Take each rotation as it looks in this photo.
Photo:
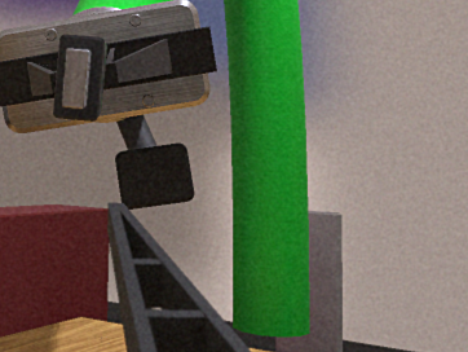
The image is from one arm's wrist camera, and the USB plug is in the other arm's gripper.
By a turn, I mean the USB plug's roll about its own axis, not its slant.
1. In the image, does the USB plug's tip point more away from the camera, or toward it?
toward
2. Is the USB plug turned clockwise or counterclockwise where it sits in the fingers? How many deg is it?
clockwise, 14.5°
